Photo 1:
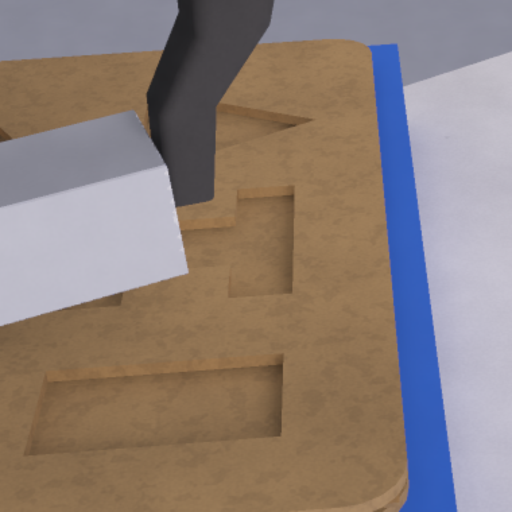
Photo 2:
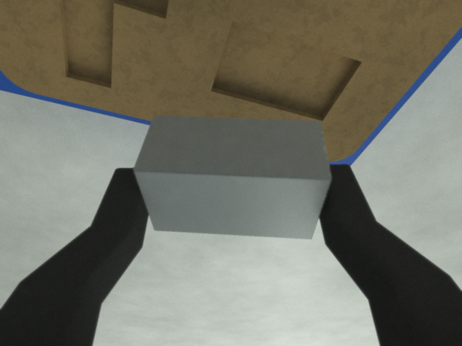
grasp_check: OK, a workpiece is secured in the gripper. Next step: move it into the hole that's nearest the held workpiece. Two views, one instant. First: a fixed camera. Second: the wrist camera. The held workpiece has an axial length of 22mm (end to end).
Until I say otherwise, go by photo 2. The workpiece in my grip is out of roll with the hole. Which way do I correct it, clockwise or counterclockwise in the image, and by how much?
Clockwise, by 18°.
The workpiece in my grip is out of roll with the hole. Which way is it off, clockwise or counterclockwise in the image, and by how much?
Counterclockwise, by 18°.
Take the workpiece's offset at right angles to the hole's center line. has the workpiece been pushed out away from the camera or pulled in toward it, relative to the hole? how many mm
pushed out away from the camera, 2 mm
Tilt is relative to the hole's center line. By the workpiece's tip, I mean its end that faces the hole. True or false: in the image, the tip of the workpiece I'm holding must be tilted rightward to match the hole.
False
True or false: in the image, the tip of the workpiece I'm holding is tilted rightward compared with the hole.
True
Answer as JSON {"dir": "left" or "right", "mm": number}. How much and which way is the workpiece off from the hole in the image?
{"dir": "left", "mm": 18}
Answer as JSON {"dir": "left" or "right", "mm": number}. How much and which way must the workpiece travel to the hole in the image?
{"dir": "right", "mm": 18}
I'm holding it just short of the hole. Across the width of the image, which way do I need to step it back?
To the right.
